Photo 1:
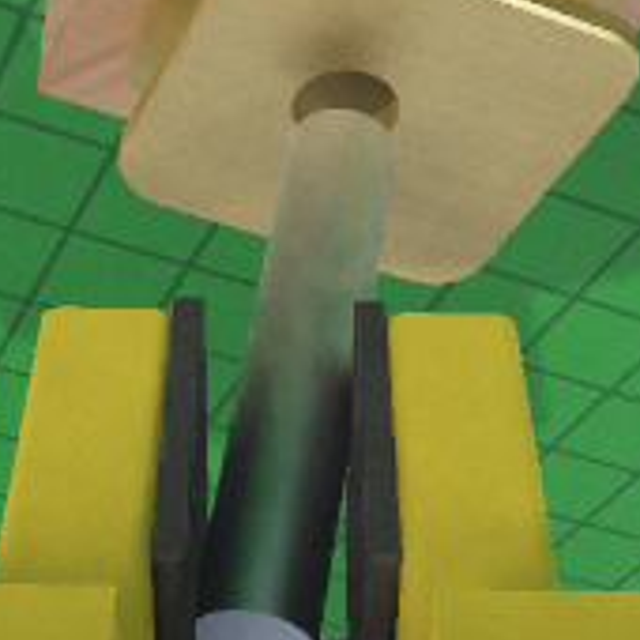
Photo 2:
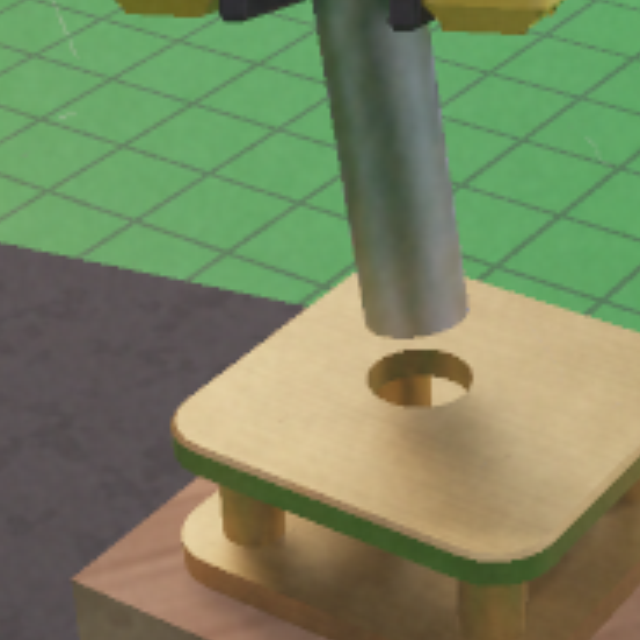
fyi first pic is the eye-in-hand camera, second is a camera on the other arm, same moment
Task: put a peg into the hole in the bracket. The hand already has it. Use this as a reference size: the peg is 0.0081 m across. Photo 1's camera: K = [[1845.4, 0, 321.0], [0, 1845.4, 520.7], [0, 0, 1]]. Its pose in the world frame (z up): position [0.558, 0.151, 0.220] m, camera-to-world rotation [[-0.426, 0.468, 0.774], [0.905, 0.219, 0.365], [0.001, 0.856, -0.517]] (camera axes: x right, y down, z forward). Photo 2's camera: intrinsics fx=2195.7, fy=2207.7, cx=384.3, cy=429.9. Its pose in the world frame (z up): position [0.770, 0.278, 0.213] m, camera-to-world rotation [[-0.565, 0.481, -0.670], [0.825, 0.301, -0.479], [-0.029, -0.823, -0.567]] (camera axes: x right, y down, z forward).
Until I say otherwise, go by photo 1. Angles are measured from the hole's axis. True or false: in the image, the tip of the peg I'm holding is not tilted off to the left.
True
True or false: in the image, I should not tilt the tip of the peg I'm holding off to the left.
False
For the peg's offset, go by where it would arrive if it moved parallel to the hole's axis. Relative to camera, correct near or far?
Far
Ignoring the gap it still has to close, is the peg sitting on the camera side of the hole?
Yes
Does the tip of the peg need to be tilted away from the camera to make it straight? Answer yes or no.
no
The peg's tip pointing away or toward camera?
away
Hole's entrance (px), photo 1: [345, 109]
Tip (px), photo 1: [342, 150]
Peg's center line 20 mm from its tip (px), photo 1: [306, 348]
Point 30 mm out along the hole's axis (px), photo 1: [349, 434]
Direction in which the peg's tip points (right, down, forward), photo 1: [0.13, -0.80, 0.59]
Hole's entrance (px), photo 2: [419, 377]
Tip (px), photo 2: [416, 315]
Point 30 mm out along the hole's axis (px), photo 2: [411, 17]
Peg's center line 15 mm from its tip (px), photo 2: [388, 131]
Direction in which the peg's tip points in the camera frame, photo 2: [0.14, 0.87, 0.46]
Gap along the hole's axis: 5.1 mm
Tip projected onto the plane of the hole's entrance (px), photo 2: [418, 370]
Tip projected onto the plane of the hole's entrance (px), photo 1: [342, 100]
